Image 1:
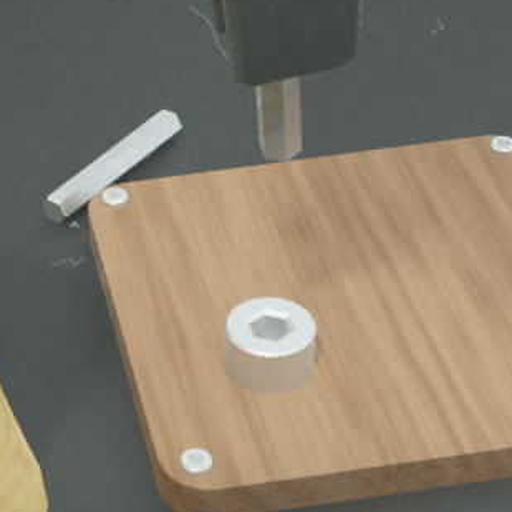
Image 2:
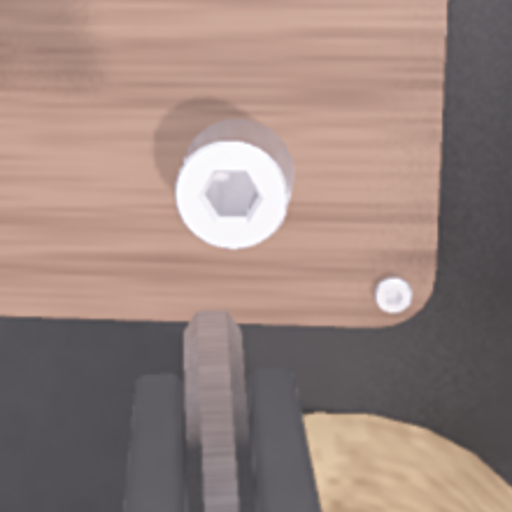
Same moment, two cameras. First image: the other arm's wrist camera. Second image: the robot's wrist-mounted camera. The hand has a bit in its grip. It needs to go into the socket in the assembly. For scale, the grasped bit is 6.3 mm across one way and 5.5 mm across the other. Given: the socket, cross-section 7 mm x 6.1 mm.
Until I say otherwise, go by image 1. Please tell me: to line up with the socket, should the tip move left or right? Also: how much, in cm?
left, 0.04 cm
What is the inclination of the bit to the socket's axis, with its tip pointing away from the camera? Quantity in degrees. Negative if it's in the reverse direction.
11
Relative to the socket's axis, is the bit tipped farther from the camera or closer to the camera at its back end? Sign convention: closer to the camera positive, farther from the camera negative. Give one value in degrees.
11
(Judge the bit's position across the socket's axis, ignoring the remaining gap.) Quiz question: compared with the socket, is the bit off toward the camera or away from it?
Toward it
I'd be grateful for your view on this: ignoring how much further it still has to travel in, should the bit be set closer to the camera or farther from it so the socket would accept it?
farther
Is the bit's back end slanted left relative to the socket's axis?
yes
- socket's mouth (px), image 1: x=270, y=324
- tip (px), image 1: x=280, y=149
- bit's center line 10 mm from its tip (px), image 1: x=278, y=99
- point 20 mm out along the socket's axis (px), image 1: x=274, y=226
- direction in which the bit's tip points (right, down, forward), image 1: [0.17, 0.63, 0.76]
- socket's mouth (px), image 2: x=230, y=197
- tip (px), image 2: x=212, y=329
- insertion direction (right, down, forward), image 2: [0.15, -0.54, 0.83]
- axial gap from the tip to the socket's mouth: 3.60 cm
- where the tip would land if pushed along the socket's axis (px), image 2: x=251, y=200
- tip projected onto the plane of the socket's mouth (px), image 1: x=271, y=335
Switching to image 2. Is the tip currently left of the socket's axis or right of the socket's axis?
right
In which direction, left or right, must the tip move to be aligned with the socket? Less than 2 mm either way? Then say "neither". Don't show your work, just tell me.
left
